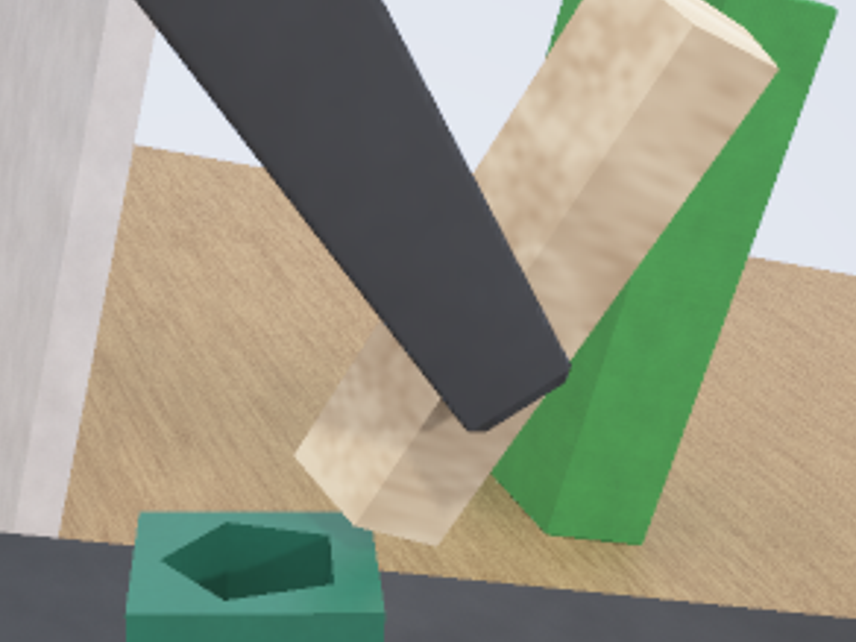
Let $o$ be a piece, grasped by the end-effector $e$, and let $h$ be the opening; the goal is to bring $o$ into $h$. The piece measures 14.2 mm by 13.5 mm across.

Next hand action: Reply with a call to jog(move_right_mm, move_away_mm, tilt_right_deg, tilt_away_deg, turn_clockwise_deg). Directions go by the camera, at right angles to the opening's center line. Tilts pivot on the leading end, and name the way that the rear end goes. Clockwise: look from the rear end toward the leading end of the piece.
jog(-9.6, -5.7, -29, 6, 4)
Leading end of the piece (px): [370, 490]
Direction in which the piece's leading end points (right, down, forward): [-0.48, 0.70, 0.52]
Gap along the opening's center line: 3.8 mm
